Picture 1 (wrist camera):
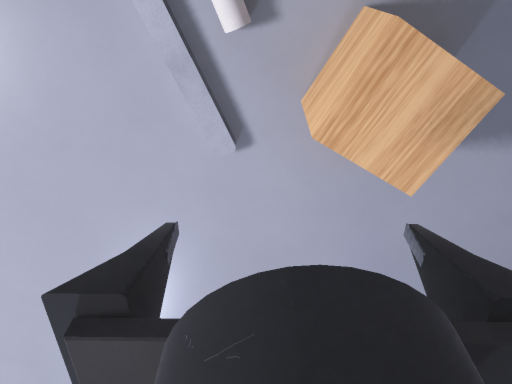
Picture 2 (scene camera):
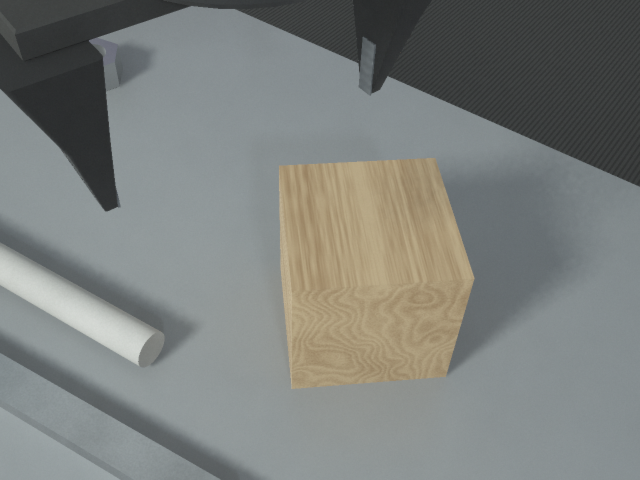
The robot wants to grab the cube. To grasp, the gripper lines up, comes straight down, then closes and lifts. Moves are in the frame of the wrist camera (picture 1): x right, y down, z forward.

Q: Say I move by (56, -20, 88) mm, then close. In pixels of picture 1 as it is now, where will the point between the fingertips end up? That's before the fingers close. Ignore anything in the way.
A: (377, 177)

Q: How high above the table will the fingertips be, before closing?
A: 50 mm

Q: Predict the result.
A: It slips out as the fingers close.

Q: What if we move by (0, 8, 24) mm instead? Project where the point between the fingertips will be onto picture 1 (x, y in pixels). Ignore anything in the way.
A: (285, 244)

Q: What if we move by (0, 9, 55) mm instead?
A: (280, 237)

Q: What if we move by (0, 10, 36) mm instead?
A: (283, 243)

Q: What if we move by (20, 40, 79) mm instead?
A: (316, 290)
